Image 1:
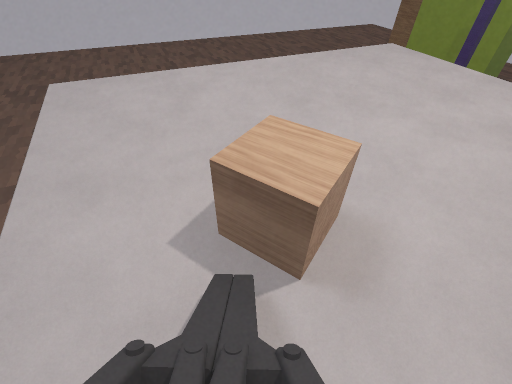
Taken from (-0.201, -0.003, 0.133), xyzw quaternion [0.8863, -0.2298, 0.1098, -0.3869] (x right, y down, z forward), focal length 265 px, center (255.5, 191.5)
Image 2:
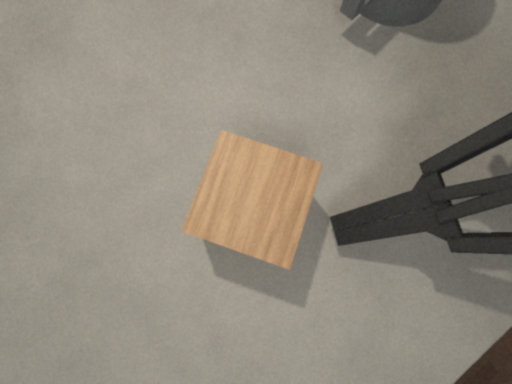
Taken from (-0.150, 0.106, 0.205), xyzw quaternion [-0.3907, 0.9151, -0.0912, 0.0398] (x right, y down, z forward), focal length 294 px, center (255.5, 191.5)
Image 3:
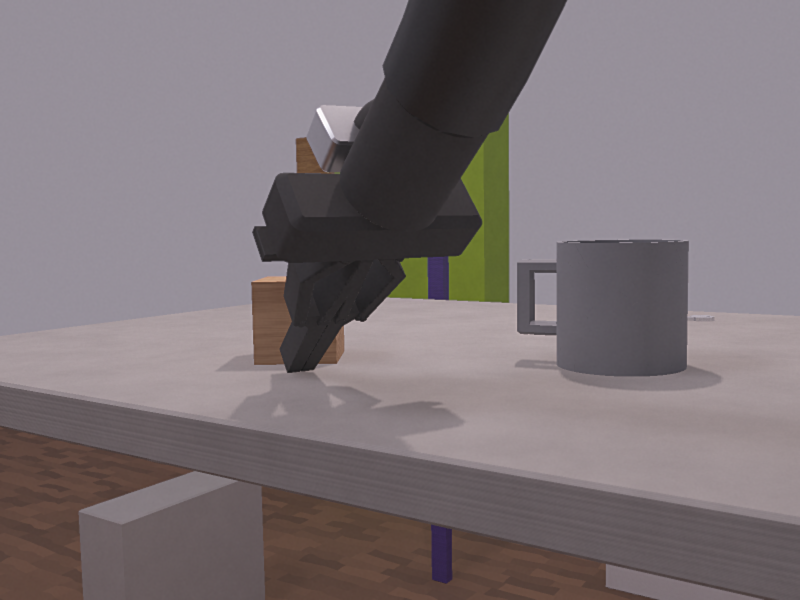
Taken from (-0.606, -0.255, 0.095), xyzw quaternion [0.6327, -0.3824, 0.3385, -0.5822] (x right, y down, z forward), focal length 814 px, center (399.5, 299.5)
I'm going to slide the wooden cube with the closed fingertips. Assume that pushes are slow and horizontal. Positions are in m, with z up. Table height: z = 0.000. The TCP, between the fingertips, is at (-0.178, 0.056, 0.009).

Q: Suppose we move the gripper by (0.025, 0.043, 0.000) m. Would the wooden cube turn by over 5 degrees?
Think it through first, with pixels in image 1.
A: The push goes from (233, 293) to (238, 217).
In image 1, it goes mostly up.
The center of mass is at (284, 192). Projected to the push's height, it's at (281, 215).
The push's line passes left of the center of mass.
Pushing up, left of the center of mass, turns it clockwise.
Answer: Yes.

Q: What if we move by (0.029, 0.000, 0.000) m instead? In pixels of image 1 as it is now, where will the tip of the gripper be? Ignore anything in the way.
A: (282, 268)
